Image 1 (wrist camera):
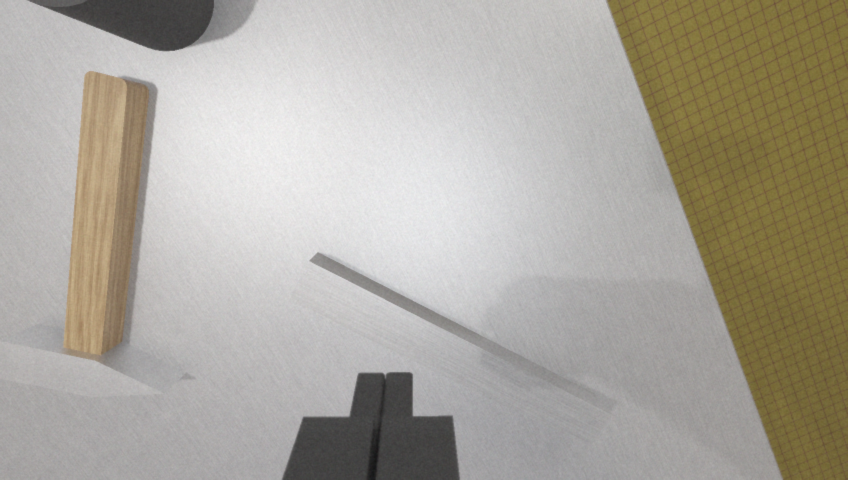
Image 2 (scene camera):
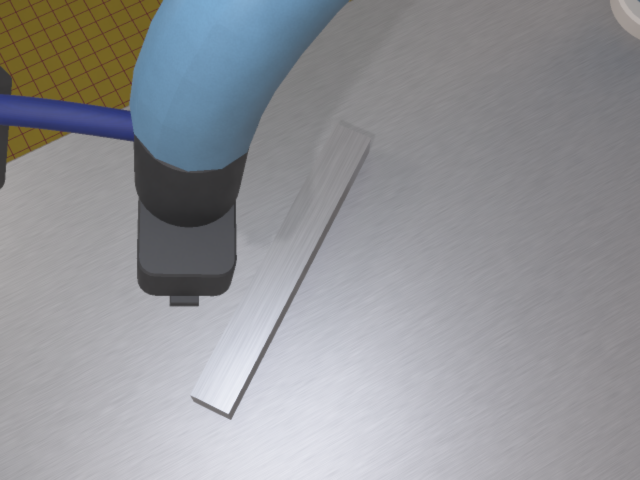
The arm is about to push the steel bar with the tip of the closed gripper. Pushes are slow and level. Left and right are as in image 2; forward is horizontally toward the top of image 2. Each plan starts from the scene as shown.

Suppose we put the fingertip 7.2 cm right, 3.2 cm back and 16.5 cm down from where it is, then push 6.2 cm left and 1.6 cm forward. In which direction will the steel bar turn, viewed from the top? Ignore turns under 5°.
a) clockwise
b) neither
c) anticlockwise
a

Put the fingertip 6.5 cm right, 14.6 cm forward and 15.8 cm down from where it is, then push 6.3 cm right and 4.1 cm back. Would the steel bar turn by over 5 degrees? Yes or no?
Yes

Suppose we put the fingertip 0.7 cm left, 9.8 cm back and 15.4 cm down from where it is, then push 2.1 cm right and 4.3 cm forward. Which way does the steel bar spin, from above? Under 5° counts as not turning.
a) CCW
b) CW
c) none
c
